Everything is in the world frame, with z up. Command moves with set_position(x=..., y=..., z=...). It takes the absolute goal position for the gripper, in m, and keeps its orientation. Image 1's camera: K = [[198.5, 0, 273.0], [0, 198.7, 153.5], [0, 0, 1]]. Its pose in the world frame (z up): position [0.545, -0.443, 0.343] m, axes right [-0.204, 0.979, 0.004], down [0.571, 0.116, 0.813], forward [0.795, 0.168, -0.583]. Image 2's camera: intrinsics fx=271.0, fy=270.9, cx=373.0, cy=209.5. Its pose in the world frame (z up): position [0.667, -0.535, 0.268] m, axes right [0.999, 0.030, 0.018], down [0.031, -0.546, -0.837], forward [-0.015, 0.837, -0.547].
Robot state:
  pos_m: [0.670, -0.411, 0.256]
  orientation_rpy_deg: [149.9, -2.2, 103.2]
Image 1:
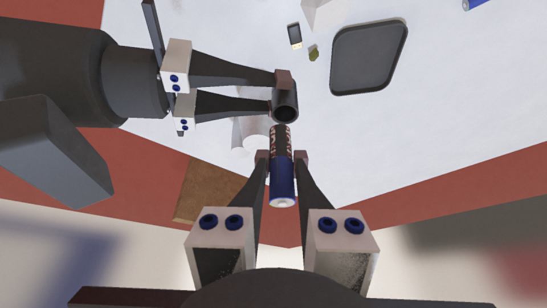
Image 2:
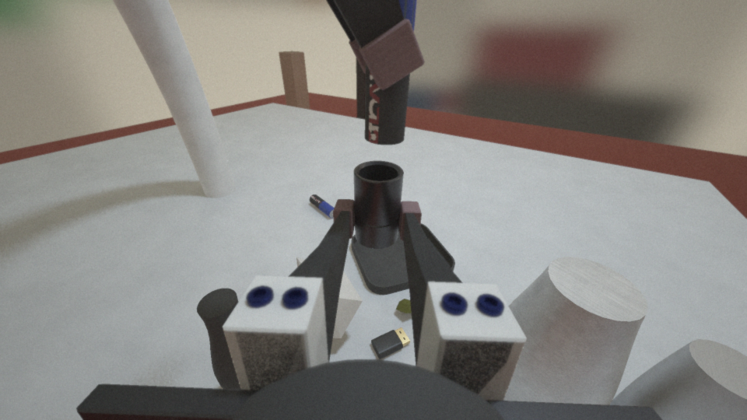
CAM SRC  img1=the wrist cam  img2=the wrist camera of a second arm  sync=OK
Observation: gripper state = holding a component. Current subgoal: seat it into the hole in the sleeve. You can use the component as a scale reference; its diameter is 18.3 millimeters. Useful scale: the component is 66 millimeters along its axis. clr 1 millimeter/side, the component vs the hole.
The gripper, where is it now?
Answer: [0.670, -0.411, 0.256]
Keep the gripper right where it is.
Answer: set_position(x=0.670, y=-0.411, z=0.256)
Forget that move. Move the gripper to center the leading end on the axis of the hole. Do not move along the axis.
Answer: set_position(x=0.668, y=-0.407, z=0.256)
